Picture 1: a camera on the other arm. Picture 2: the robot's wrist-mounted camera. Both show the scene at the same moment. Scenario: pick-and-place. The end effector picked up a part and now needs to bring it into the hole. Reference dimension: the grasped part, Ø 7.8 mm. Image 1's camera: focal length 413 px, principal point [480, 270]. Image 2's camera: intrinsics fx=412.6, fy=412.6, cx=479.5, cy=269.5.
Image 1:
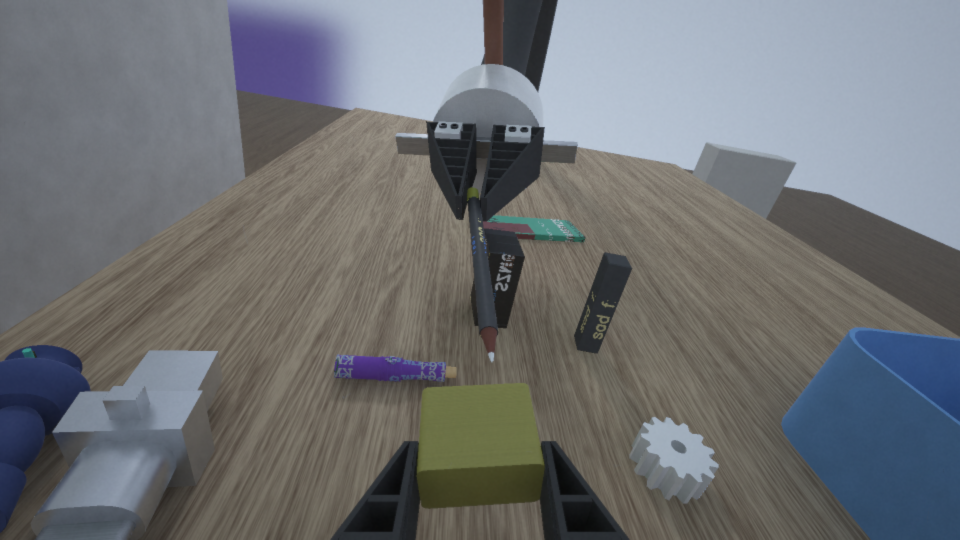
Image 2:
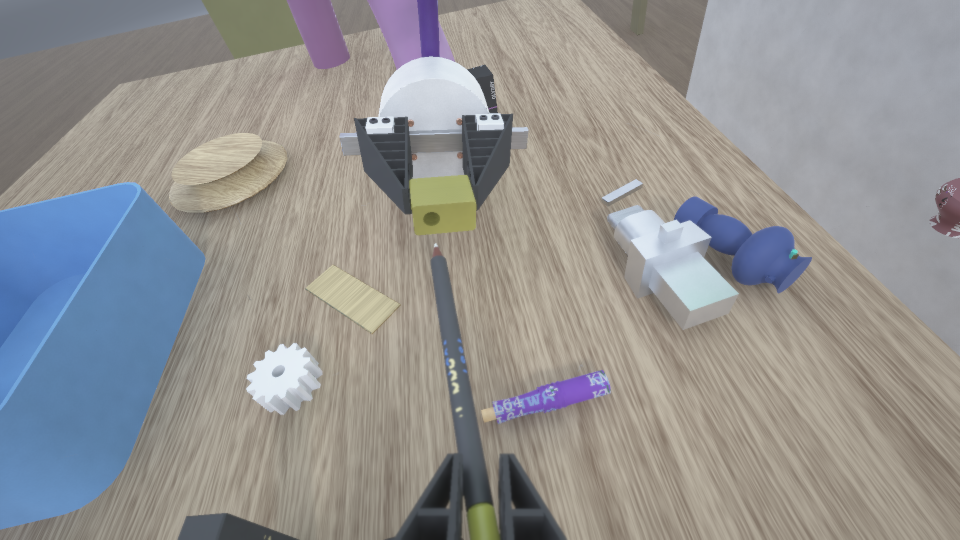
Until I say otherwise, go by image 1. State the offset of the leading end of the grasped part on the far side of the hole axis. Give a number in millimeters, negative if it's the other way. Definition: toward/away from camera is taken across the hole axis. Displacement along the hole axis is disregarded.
1.5
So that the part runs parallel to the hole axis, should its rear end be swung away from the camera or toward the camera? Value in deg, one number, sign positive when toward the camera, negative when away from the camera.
-4
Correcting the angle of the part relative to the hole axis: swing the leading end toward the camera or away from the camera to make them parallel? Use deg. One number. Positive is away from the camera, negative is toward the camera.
-4
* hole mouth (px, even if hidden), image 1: [497, 402]
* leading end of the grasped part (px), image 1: [492, 361]
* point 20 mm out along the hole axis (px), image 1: [492, 358]
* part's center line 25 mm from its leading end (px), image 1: [486, 315]
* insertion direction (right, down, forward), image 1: [0.06, 0.55, -0.83]
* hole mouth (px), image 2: [431, 219]
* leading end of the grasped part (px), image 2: [435, 243]
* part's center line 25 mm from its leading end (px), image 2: [440, 274]
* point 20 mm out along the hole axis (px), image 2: [435, 241]
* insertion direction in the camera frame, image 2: [-0.17, -0.67, 0.72]
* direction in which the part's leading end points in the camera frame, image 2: [-0.18, -0.62, 0.76]
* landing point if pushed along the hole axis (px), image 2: [432, 221]
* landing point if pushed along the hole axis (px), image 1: [497, 405]
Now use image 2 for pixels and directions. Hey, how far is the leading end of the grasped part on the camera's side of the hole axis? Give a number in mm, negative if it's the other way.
-1.5
